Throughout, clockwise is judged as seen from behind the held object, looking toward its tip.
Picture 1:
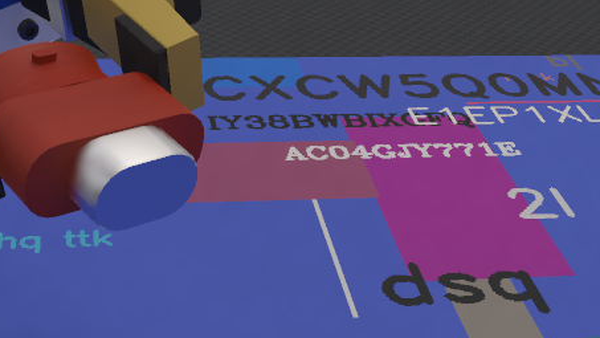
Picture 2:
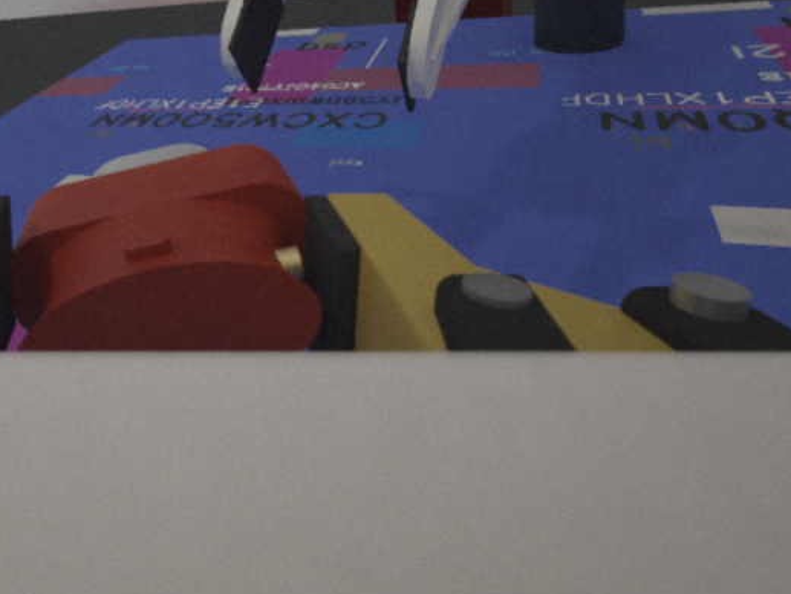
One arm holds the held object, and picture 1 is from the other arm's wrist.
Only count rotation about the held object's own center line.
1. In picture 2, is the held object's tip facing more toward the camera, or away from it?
away

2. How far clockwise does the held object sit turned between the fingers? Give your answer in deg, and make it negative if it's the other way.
-13
